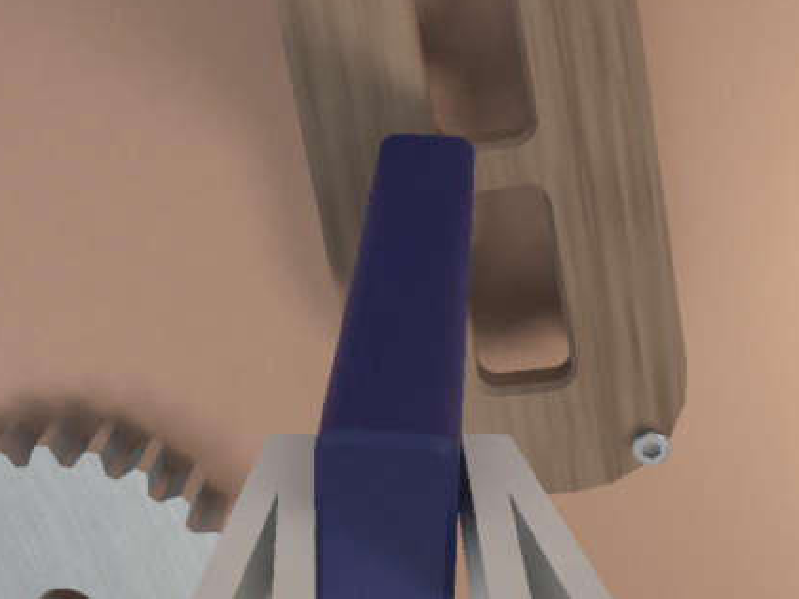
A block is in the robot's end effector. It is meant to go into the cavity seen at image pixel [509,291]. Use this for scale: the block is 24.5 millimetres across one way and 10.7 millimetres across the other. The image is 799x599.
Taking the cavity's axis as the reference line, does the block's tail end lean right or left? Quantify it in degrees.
right, 3 degrees
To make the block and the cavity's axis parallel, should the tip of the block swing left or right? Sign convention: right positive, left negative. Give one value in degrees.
3
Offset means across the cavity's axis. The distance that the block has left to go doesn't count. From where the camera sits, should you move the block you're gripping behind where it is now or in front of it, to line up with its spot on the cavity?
Behind
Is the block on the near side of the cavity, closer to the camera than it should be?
Yes
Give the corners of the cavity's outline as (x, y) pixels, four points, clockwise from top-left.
[443, 198], [541, 185], [573, 382], [479, 392]
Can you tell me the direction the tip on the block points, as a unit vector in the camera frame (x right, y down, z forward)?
[0.12, -0.36, 0.93]
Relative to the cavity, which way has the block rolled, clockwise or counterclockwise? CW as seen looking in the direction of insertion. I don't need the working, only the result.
clockwise
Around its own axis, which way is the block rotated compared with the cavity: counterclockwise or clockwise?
clockwise
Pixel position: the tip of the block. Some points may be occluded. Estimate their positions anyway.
[424, 231]
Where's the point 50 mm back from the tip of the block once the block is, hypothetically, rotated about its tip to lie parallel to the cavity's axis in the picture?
[370, 453]
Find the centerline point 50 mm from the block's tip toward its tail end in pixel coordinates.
[393, 492]
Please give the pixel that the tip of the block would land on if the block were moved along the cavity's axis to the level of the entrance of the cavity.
[426, 224]
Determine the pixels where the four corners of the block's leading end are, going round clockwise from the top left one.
[387, 137], [468, 140], [460, 321], [383, 316]
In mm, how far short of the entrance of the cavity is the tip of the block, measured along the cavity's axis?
2 mm
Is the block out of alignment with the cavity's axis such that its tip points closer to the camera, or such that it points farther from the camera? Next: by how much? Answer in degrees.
closer, 4 degrees
